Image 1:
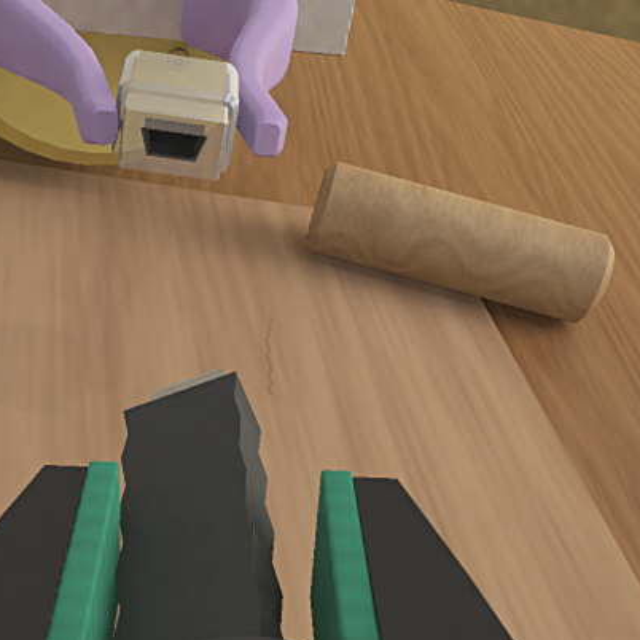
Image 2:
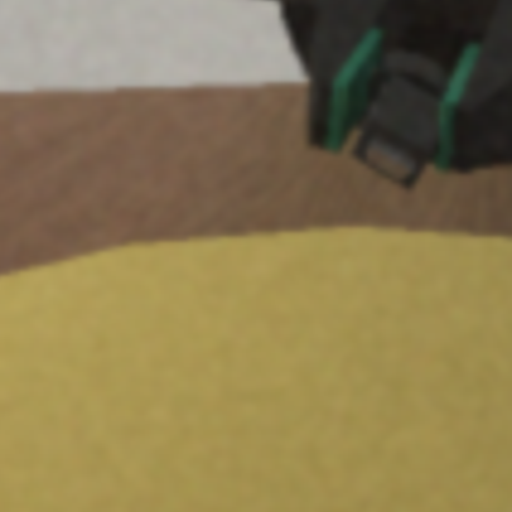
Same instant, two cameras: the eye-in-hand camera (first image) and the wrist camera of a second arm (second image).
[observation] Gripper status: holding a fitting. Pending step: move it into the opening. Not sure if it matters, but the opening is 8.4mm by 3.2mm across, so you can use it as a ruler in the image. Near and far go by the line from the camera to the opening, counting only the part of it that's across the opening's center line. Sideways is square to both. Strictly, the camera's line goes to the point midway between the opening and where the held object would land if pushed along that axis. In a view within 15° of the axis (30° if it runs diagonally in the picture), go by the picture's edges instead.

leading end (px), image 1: (191, 388)
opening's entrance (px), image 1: (172, 145)
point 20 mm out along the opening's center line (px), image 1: (166, 199)
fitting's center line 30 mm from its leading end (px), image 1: (200, 606)
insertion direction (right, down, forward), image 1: [0.04, -0.56, 0.82]
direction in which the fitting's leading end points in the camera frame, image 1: [0.00, -0.57, 0.82]
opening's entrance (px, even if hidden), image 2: (340, 313)
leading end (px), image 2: (387, 164)
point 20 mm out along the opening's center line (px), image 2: (370, 254)
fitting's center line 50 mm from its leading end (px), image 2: (415, 89)
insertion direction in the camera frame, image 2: [-0.20, 0.16, -0.97]
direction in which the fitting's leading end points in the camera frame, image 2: [-0.16, 0.16, -0.97]
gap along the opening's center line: 63.1 mm
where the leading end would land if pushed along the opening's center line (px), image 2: (299, 319)
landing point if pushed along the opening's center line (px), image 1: (202, 156)
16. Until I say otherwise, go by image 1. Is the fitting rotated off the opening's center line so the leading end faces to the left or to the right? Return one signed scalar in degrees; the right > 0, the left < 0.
-3
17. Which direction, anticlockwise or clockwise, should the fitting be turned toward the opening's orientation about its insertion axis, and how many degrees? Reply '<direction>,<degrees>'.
clockwise,30
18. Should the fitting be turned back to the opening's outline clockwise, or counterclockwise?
clockwise
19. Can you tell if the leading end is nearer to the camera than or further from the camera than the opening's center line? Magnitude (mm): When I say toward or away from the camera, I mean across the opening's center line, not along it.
further, 1.3 mm
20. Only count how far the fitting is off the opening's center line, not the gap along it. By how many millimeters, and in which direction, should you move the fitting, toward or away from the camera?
1.3 mm toward the camera
